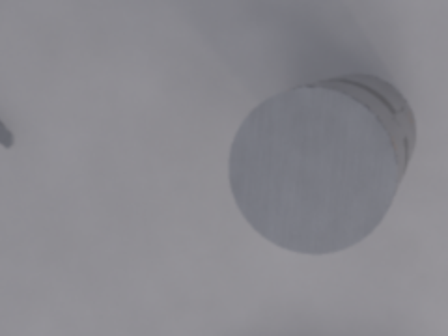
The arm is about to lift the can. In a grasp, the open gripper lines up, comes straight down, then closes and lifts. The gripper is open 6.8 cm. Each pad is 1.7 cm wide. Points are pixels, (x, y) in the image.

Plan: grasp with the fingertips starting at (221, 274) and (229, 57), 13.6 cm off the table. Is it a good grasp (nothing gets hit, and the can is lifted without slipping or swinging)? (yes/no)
no
